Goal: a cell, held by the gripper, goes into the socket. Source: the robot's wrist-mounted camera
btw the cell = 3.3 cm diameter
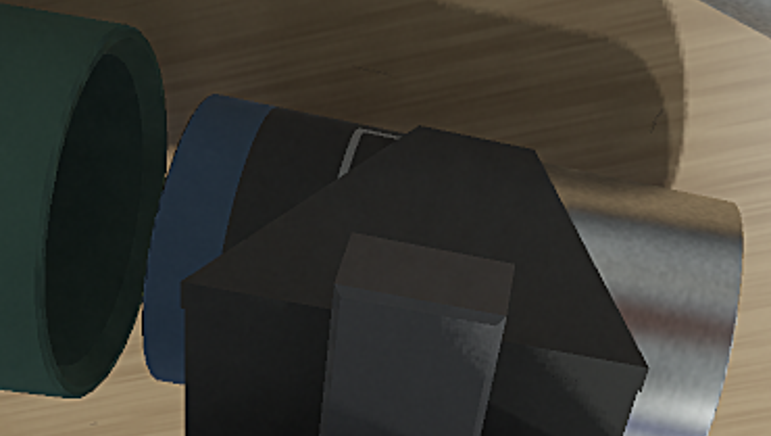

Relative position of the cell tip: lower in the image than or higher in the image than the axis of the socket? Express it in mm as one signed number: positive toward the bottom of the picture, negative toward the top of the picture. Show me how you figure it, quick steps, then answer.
Tip at (188, 236), socket at (112, 213)
Gap along the axis ≈ 6.8 mm
Pushed straight in, it lands at (125, 227)
Its miss has a component of 11.8 px toward the bottom of the picture
Scale that way ≈ 9.07 px/mm
Offset = 11.8 / 9.07 = 1.3 mm
Answer: 1.3

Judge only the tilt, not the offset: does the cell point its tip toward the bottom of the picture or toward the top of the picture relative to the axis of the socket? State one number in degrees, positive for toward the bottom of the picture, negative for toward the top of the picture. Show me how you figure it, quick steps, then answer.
Tip at (188, 236)
50 mm back along its center line: (618, 318)
If it were straight, that would be at (622, 300)
The difference has a component of 18.6 px toward the bottom of the picture
At about 8.37 px/mm, that's 18.6 / 8.37 = 2.2 mm
Its tail end leans asin(2.2 / 50) = 3° that way, so its tip points toward the top of the picture
Answer: -3

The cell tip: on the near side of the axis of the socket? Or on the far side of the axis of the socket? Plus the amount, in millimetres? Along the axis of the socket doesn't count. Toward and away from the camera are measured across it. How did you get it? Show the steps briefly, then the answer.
Tip at (188, 236), socket at (112, 213)
Gap along the axis ≈ 6.8 mm
Pushed straight in, it lands at (125, 227)
Its miss has a component of 15.0 px to the far side
Scale that way ≈ 2.73 px/mm
Offset = 15.0 / 2.73 = 5.5 mm
Answer: 5.5 mm to the far side
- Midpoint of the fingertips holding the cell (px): (452, 274)
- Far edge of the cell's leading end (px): (218, 240)
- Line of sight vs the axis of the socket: 74 deg
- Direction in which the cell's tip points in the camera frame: [-0.97, -0.19, -0.16]
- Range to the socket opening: 14.6 cm
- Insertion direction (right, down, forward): [-0.98, -0.15, -0.15]
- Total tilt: 3 deg
